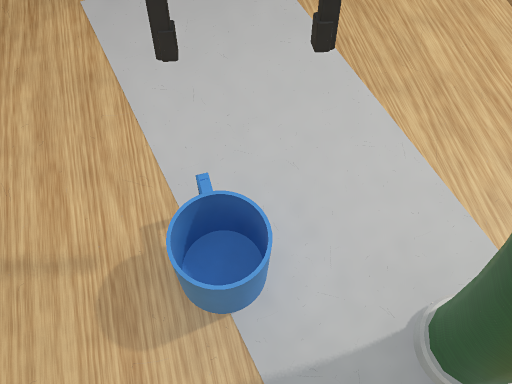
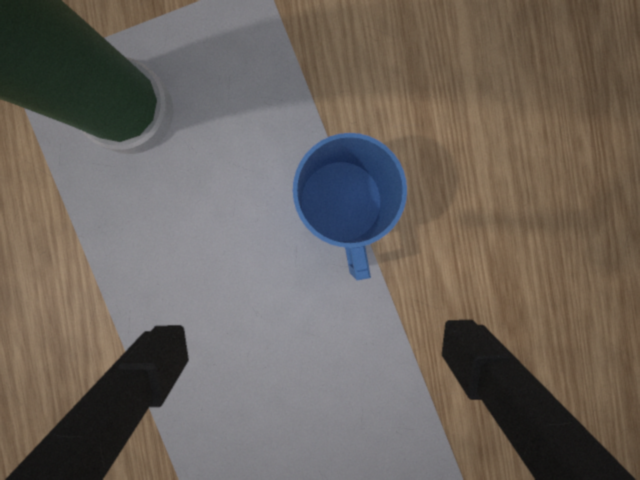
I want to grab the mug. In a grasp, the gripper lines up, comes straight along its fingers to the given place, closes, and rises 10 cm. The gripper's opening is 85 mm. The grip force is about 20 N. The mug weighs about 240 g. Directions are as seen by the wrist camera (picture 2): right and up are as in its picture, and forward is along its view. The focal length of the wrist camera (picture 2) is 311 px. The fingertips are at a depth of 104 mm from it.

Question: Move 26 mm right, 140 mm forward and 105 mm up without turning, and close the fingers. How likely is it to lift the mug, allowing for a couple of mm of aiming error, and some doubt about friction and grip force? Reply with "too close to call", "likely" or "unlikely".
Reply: too close to call
